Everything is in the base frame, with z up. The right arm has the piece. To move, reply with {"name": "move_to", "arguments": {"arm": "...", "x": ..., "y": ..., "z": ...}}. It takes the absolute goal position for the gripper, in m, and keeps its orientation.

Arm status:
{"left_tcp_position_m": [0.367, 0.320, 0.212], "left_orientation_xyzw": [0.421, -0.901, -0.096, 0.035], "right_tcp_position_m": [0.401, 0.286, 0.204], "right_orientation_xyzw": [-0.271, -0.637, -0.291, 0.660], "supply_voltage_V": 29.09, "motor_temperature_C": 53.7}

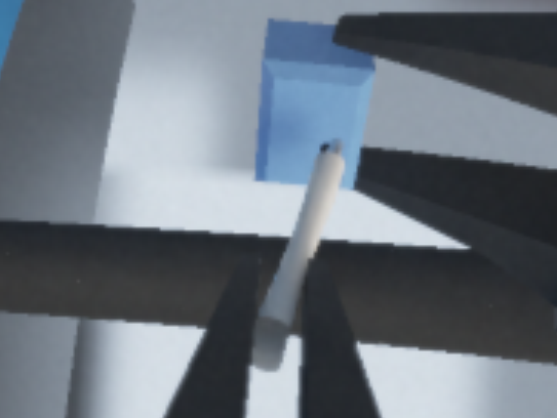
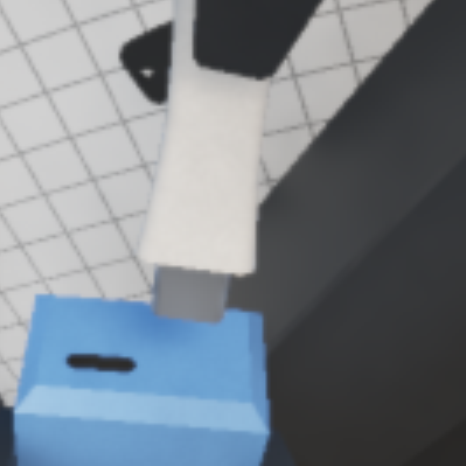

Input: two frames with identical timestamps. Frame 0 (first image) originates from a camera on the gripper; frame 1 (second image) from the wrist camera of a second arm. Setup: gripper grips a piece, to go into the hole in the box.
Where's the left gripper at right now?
[0.367, 0.320, 0.212]
